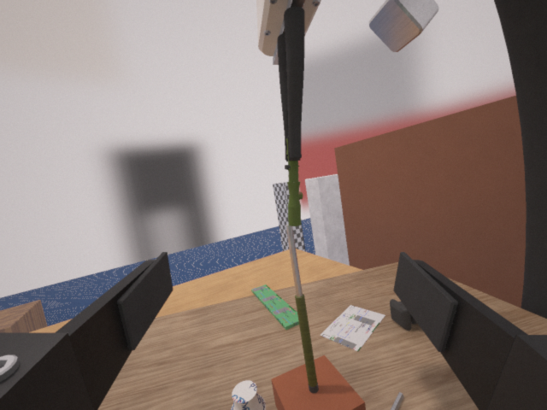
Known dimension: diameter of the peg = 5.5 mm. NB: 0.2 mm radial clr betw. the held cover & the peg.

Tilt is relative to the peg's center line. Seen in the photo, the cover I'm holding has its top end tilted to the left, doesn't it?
No
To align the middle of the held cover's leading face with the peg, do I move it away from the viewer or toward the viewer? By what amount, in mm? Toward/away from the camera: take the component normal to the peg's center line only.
Hard to tell from this view: probably between 2 mm away and 20 mm away. I'd look again from closer, or from another side.
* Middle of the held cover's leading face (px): (294, 225)
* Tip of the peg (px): (288, 224)
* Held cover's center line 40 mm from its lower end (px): (293, 173)
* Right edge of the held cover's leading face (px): (301, 224)
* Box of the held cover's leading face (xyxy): [288, 223, 301, 226]
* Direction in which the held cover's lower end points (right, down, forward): [0.04, 0.99, 0.12]
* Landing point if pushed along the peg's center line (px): (294, 225)
